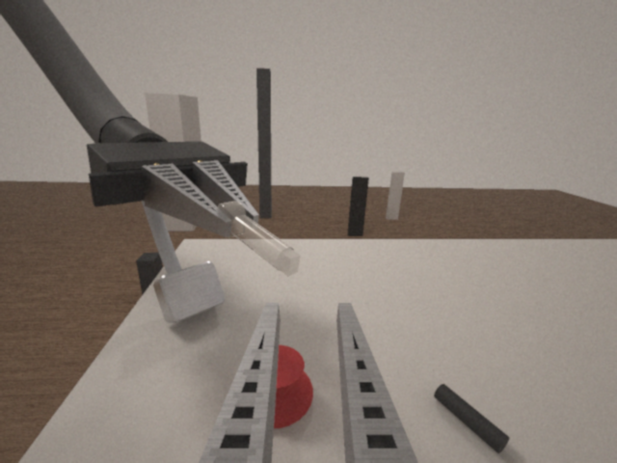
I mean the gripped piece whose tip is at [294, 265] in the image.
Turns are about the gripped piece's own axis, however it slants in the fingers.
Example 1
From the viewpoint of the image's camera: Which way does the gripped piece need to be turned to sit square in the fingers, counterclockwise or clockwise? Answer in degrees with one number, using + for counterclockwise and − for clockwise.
-1

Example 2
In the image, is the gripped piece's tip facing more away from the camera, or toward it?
toward
